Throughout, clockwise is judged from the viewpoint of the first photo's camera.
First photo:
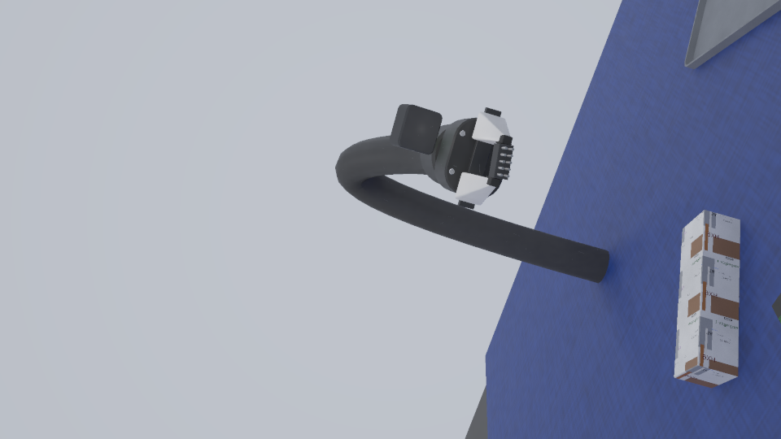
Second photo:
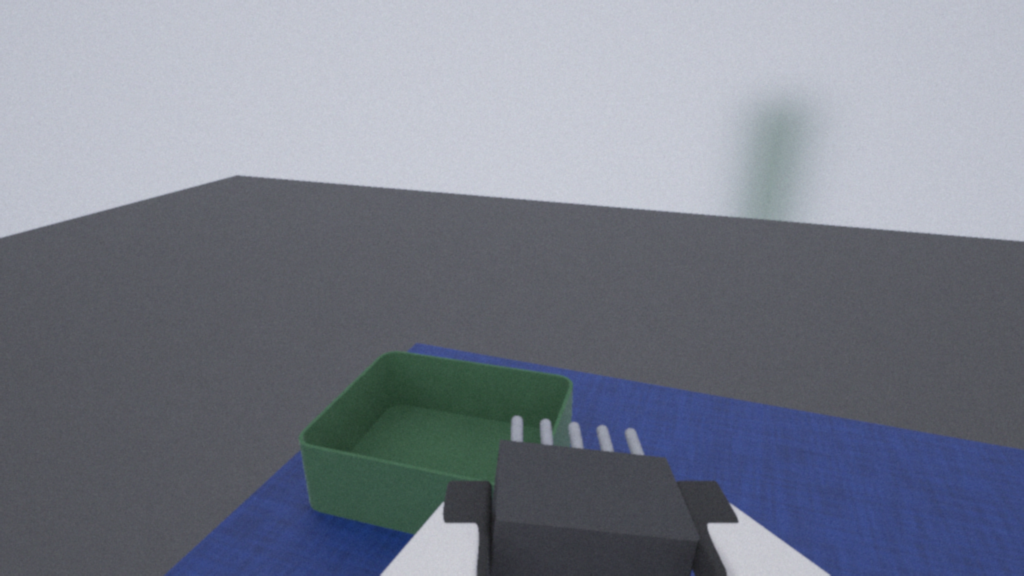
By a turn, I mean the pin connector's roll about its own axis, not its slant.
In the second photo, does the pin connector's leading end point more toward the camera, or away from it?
Away
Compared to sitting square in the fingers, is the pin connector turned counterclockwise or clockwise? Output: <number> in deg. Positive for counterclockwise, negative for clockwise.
+7
